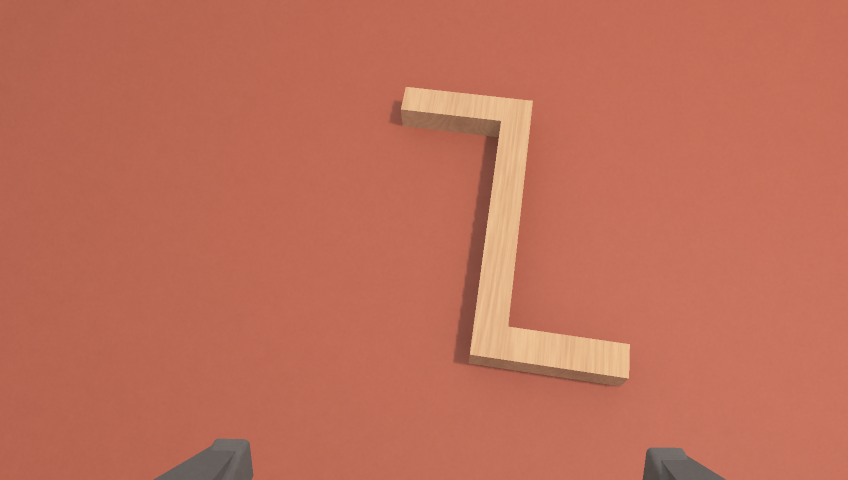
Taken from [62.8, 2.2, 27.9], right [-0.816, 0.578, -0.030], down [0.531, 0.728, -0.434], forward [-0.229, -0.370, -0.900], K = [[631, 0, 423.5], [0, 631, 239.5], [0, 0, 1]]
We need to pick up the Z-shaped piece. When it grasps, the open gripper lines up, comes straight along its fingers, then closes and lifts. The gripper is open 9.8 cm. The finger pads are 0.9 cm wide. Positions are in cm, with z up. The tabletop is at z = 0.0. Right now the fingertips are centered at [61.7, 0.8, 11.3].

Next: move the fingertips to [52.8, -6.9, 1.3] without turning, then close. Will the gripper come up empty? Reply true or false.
false

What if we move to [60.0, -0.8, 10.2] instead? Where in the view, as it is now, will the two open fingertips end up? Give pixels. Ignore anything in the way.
[290, 378] and [640, 384]

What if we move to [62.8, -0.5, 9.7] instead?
[213, 450] and [567, 457]

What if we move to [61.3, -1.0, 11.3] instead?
[233, 391] and [606, 397]
